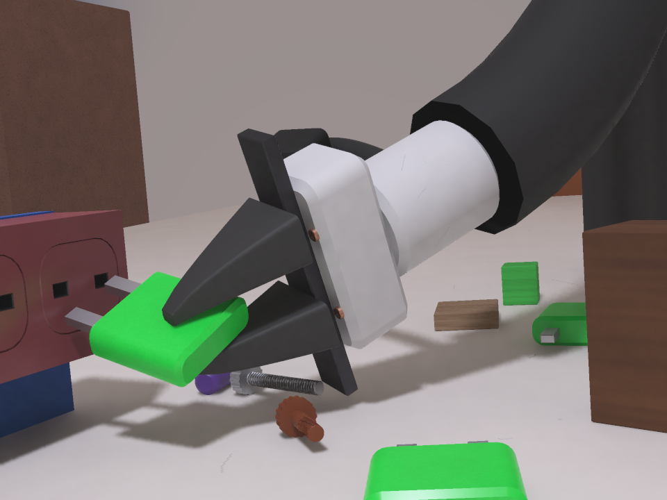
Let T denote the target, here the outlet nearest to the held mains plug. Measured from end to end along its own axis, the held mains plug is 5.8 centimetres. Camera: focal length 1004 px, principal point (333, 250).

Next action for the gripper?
Swing the held mains plug's tail end 14 deg toward the top of the picture and 3 deg toward the viewer, pivoting on its tip. Turn it 24 deg clockwise, as seen from its tail end. Move the held mains plug 5 mm toward the top of the picture and 1 mm toward the viewer. Then guide it straight in.
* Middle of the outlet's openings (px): (81, 285)
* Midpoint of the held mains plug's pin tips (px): (90, 299)
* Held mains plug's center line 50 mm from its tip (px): (197, 335)
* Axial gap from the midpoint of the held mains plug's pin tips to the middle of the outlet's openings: 4 mm
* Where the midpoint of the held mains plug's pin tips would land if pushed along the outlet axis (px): (83, 299)
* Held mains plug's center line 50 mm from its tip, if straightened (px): (197, 300)
